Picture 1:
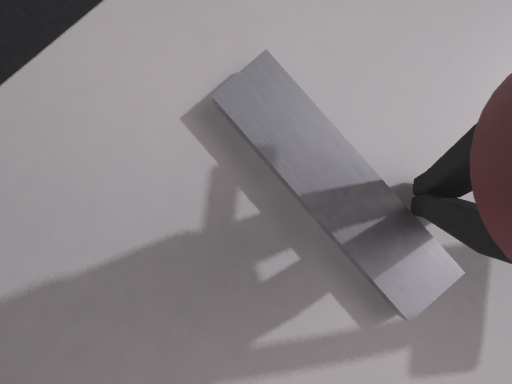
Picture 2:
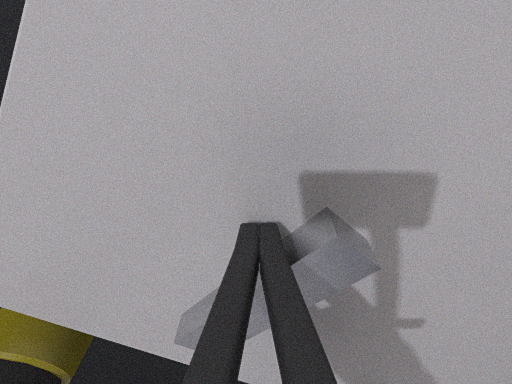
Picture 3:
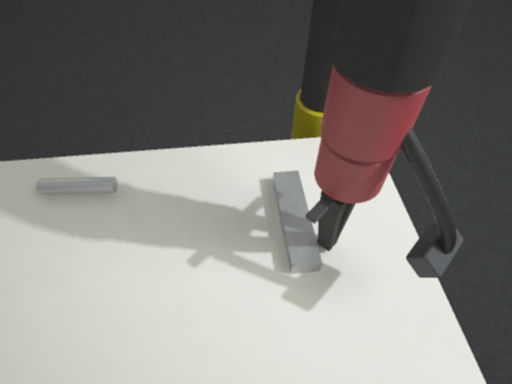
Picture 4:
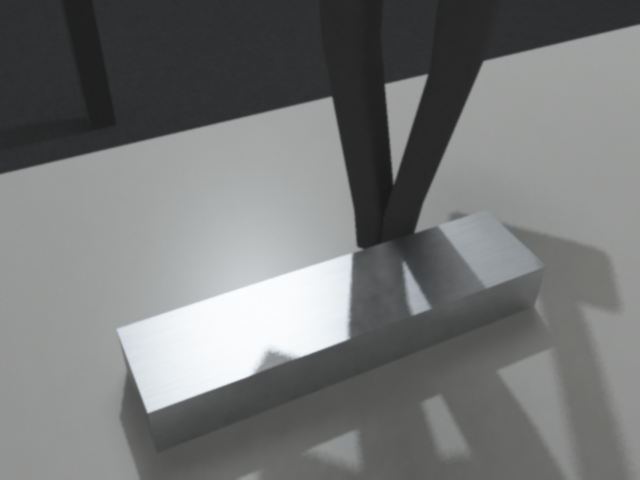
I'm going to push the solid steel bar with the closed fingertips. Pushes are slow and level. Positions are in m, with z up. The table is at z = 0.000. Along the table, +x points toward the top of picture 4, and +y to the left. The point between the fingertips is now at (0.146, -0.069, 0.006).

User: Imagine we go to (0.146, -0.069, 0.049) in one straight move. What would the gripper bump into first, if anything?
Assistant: Nothing
